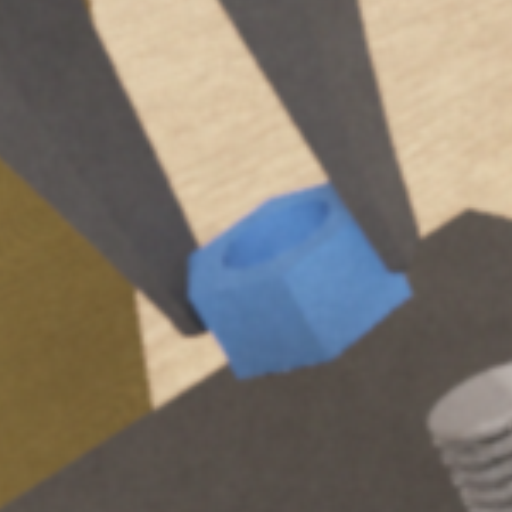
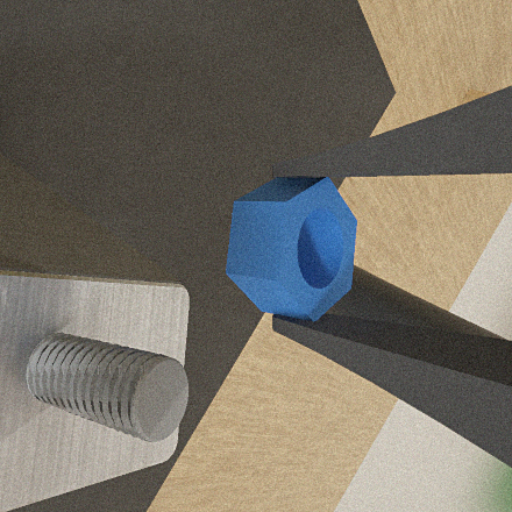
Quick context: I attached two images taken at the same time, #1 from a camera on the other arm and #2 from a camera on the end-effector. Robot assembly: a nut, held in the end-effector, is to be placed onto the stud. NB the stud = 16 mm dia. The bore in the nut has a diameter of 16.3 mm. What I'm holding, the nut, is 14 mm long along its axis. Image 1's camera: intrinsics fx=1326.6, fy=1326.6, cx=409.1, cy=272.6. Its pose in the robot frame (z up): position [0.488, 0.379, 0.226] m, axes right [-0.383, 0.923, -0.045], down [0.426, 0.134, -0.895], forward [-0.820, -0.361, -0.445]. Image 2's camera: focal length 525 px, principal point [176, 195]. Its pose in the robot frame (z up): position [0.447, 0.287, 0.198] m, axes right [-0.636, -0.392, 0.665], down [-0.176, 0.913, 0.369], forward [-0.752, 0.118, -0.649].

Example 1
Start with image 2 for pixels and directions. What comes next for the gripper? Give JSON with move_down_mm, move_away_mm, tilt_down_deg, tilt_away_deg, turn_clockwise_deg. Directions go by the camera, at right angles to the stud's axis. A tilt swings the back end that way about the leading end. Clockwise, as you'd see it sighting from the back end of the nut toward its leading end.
{"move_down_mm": 33.6, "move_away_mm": -19.4, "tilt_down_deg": -4, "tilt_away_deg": 8, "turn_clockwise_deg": 0}
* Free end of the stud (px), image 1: [487, 395]
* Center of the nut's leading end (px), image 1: [320, 315]
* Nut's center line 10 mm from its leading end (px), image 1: [287, 255]
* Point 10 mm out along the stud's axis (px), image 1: [452, 319]
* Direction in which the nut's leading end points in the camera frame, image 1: [0.42, 0.81, 0.40]
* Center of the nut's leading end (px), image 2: [267, 243]
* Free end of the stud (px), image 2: [164, 399]
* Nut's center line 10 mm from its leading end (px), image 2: [306, 246]
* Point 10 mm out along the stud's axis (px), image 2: [207, 411]
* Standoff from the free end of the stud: 7.3 mm
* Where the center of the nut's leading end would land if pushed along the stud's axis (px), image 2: [239, 242]
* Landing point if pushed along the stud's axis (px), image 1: [343, 360]
